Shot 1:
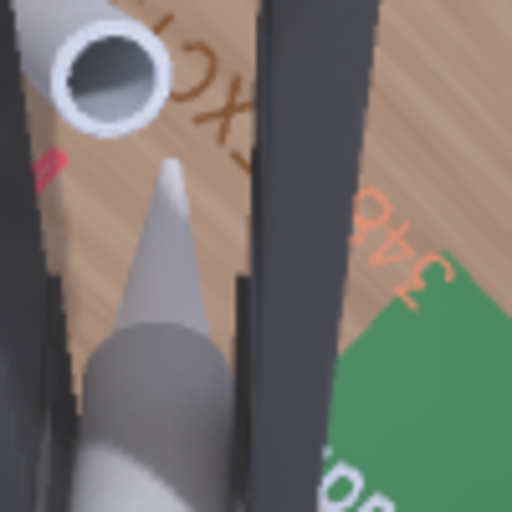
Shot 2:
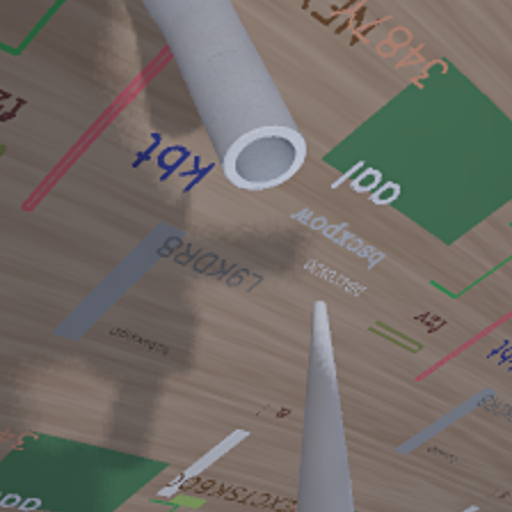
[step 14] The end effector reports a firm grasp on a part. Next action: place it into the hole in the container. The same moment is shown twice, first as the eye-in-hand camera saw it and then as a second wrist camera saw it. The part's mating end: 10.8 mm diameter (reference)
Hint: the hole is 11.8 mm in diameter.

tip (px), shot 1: (171, 166)
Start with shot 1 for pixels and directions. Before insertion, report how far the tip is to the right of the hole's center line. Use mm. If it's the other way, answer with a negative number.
-1
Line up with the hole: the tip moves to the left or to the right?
right
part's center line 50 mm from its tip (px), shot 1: (155, 412)
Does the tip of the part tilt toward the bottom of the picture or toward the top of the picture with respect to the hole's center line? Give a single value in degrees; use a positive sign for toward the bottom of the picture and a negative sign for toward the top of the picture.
-12
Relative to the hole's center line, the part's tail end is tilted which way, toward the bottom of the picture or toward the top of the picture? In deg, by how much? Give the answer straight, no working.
down, 12°
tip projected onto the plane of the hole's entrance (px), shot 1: (106, 104)
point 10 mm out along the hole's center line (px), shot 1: (129, 94)
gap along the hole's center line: 34 mm
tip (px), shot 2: (319, 304)
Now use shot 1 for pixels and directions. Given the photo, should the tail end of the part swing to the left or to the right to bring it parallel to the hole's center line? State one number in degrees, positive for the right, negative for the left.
16
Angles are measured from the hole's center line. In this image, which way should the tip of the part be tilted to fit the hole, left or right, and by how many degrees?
Left, 16 degrees
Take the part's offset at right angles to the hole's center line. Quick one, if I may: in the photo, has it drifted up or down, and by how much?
Down, 3 mm
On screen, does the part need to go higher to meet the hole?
Yes
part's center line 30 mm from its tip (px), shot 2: (324, 471)
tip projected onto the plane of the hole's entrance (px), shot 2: (261, 173)
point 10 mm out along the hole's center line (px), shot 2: (281, 194)
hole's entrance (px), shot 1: (112, 79)
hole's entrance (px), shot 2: (265, 159)
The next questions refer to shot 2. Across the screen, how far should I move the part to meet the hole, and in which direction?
2 mm to the right
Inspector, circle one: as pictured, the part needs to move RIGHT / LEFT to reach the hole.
Right
